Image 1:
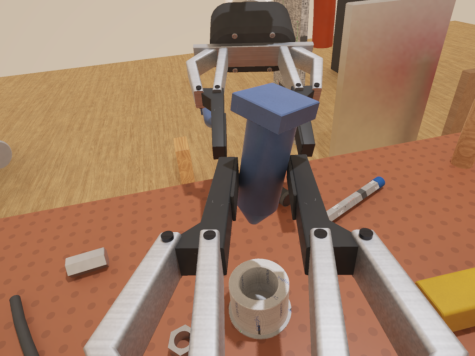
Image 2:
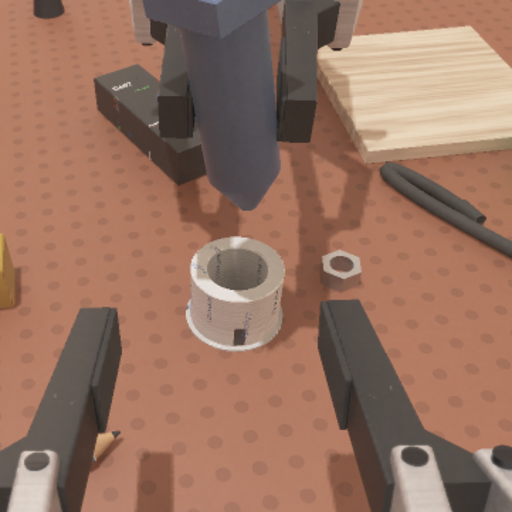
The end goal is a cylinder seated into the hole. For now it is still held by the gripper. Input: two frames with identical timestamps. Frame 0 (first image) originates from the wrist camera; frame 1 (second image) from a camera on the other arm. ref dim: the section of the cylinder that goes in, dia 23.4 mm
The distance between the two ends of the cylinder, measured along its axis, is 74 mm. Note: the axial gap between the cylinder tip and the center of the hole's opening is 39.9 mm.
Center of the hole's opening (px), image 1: (258, 282)
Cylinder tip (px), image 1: (253, 220)
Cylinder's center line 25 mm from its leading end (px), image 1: (259, 185)
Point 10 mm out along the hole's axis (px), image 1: (258, 271)
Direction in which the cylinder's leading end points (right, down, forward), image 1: [-0.11, 0.82, 0.56]
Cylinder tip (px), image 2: (248, 204)
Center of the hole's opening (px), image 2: (237, 267)
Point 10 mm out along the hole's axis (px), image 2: (238, 248)
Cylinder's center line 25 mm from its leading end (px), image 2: (239, 139)
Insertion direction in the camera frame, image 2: [0.03, 0.64, 0.77]
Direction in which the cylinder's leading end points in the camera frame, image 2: [0.20, 0.63, 0.75]
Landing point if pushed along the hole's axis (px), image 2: (241, 288)
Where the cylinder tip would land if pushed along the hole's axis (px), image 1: (255, 266)
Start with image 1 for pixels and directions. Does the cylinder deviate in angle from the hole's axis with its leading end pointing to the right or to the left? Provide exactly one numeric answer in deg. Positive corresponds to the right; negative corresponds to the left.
-10
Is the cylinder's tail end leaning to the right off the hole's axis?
Yes
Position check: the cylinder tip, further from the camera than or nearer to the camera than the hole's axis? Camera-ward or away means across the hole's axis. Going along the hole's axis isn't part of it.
Further
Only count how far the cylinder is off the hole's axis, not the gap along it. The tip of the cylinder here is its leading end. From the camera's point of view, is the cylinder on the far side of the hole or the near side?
The far side
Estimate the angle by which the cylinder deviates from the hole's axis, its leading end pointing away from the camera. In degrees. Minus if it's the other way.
0
